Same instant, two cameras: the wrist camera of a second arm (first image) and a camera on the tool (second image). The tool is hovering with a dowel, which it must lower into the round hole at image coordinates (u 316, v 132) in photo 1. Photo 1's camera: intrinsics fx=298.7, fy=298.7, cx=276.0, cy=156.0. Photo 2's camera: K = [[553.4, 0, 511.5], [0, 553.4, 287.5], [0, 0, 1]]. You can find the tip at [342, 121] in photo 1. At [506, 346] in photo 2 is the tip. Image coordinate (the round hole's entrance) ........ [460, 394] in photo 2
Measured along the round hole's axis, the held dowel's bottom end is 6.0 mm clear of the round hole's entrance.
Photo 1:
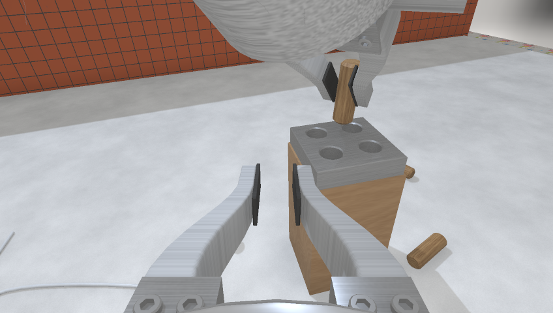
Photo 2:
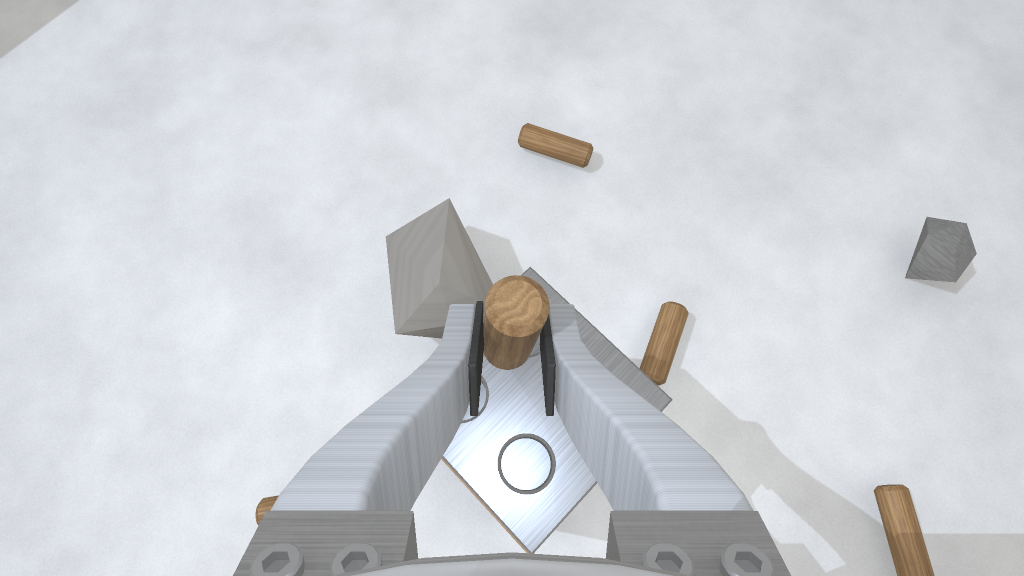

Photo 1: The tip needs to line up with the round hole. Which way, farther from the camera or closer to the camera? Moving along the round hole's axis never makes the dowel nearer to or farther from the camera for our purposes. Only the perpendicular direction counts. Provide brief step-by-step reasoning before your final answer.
Tip at [342, 121], round hole at [316, 132]
Gap along the axis ≈ 6.0 mm
Pushed straight in, it lands at [341, 129]
Its miss has a component of 4.8 px farther from the camera
Scale that way ≈ 0.73 px/mm
Offset = 4.8 / 0.73 = 6.6 mm
Answer: closer

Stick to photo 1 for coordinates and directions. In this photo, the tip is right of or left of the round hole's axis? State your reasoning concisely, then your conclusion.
Tip at [342, 121], round hole at [316, 132]
Gap along the axis ≈ 6.0 mm
Pushed straight in, it lands at [341, 129]
Its miss has a component of 24.2 px right
Scale that way ≈ 1.55 px/mm
Offset = 24.2 / 1.55 = 15.6 mm
Answer: right

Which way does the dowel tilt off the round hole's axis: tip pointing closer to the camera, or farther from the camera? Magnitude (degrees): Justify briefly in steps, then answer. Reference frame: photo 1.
Tip at [342, 121]
30 mm back along its center line: [350, 76]
If it were straight, that would be at [346, 75]
The difference has a component of 0.3 px closer to the camera
At about 0.55 px/mm, that's 0.3 / 0.55 = 0.5 mm
Its back end leans asin(0.5 / 30) = 1° that way, so its tip points farther from the camera
Answer: farther, 1°

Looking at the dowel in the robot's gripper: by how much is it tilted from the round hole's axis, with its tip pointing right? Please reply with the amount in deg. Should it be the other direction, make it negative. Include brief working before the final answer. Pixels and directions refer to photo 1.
Tip at [342, 121]
30 mm back along its center line: [350, 76]
If it were straight, that would be at [346, 75]
The difference has a component of 3.4 px right
At about 1.73 px/mm, that's 3.4 / 1.73 = 2.0 mm
Its back end leans asin(2.0 / 30) = 4° that way, so its tip points left
Answer: -4
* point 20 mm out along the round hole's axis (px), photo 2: [453, 383]
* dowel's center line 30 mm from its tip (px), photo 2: [514, 315]
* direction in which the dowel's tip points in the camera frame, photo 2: [-0.07, 0.32, 0.94]
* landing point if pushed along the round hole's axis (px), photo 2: [506, 351]
